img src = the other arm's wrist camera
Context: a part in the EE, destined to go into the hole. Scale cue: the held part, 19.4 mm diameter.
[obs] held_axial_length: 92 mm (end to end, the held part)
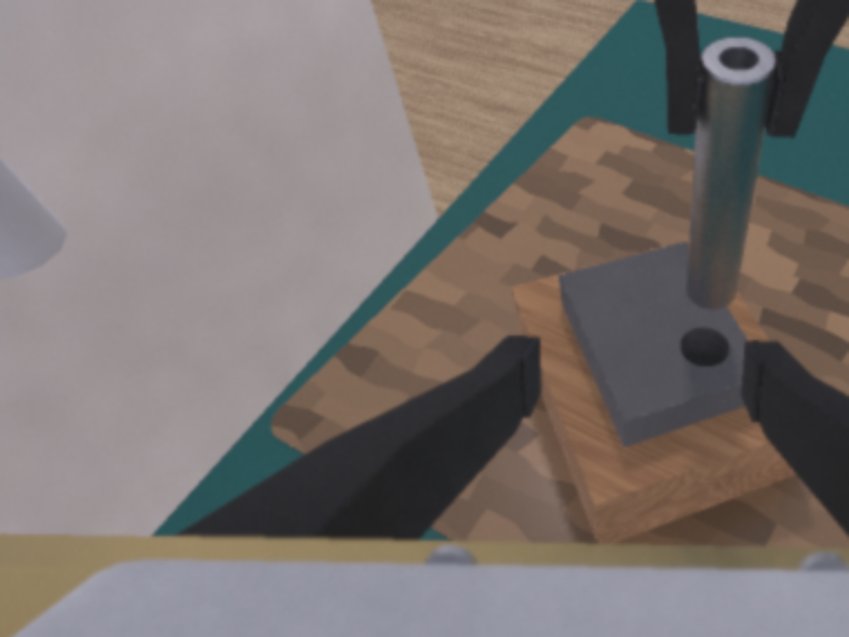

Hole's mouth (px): (704, 346)
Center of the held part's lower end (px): (711, 288)
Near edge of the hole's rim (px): (701, 366)
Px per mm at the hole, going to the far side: 2.0
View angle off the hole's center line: 38°
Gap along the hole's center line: 25 mm
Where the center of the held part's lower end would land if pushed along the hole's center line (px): (704, 329)
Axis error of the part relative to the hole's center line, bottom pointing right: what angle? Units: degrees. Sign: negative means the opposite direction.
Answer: 2
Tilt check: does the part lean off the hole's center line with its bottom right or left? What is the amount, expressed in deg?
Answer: Right, 2°
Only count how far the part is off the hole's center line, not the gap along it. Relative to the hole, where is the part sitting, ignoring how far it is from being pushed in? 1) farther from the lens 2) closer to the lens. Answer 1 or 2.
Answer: 1
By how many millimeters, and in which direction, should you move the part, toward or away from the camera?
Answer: 9 mm toward the camera
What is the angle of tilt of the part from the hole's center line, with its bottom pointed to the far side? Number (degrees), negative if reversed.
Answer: 4
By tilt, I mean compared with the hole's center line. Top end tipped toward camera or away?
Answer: toward
